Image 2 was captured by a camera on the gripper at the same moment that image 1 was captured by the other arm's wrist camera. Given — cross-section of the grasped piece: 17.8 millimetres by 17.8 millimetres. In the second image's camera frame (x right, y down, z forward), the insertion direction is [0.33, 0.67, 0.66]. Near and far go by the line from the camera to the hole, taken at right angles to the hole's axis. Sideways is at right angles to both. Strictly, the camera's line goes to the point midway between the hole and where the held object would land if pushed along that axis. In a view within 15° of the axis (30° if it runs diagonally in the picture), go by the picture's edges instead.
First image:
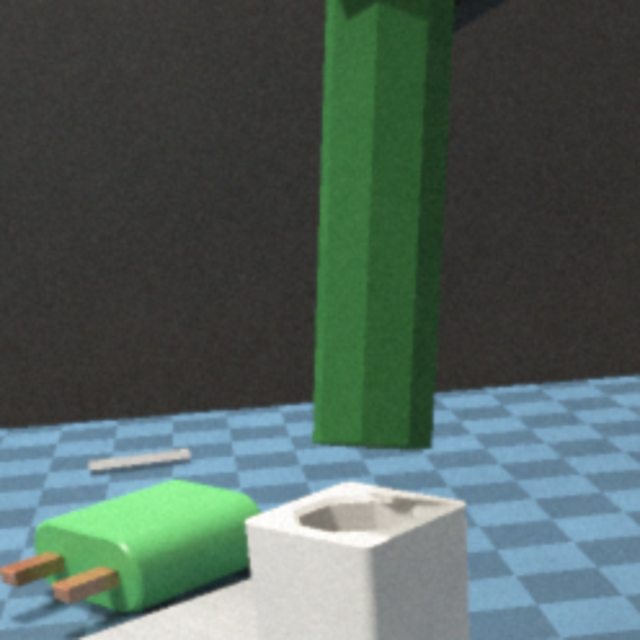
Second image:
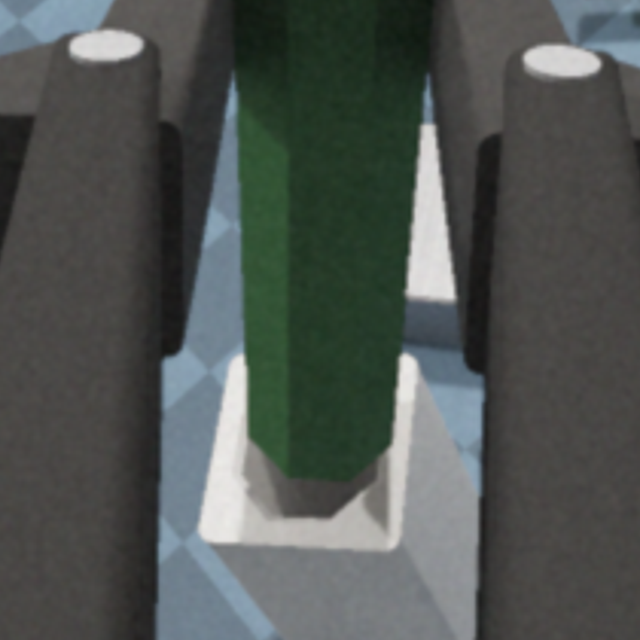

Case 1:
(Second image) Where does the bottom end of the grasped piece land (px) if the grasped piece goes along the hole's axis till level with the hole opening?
(341, 449)

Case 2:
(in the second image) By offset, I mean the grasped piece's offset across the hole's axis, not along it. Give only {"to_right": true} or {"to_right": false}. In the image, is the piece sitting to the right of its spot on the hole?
{"to_right": true}

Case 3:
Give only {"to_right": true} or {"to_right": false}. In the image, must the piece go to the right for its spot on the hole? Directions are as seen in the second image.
{"to_right": false}

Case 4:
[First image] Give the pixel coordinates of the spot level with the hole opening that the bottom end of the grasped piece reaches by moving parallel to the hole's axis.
(375, 505)

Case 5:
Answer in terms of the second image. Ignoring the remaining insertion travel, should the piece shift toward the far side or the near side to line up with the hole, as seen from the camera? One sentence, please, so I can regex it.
It should shift toward the far side.

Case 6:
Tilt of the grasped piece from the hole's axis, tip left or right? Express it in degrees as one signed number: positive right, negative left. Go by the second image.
-17

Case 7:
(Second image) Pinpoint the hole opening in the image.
(309, 445)

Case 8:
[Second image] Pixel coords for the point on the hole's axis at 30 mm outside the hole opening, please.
(236, 326)

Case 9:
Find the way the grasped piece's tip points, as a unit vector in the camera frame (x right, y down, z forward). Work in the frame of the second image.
[0.04, 0.74, 0.67]

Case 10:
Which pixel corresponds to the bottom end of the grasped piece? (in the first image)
(371, 446)

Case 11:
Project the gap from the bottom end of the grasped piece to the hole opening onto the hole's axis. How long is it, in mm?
10 mm

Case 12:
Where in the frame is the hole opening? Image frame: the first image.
(356, 512)

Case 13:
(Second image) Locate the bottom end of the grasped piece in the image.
(320, 413)

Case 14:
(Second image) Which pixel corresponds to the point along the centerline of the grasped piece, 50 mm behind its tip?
(328, 145)
